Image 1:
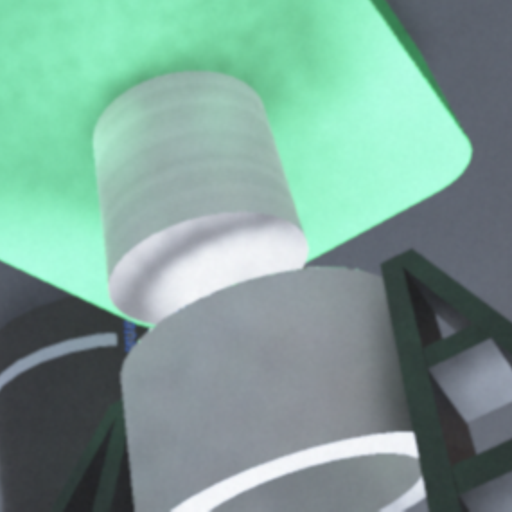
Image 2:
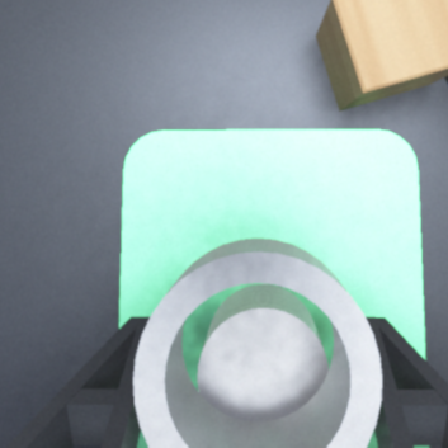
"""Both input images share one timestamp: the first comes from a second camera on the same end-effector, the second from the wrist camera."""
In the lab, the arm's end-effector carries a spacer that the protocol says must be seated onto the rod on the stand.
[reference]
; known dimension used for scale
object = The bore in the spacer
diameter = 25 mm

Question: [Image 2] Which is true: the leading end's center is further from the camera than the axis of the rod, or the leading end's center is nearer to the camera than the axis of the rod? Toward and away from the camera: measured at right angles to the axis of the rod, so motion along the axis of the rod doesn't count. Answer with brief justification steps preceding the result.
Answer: Image 2: leading end at (257,341), rod at (263,376)
Image 1: leading end at (266,346), rod at (210,273)
Let g be the gap along the axis, d the offset away from image 2's camera, and s the offset to the right in image 2
s ≈ -0.9 mm
In image 2 it looks -5.3 mm out along the axis: 0.33 g + 0.94 d + 0.01 s = -5.3
In image 1 it looks 9.4 mm out along the axis: 0.87 g - 0.43 d + 0.23 s = 9.4
Solving: g = 7.0 mm, d = -8.1 mm
Final answer: Nearer

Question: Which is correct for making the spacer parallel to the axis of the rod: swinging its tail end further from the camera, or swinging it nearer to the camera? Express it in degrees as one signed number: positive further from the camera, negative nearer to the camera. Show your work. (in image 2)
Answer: If it were straight, the spacer would be seen about 16° from end-on
It's seen about 16° from end-on
Its tail end leans 16 - 16 = 0°
Final answer: 0

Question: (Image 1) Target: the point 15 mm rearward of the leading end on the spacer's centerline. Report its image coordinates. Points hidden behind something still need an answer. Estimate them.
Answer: (302,489)

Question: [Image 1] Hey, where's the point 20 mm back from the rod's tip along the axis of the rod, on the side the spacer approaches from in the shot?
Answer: (249,458)

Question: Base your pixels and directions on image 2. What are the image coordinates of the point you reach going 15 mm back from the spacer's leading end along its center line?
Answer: (257,374)

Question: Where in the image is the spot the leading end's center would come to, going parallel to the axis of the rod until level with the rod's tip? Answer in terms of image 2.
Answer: (257,328)

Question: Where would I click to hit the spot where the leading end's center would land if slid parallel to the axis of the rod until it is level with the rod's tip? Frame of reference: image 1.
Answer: (253,291)
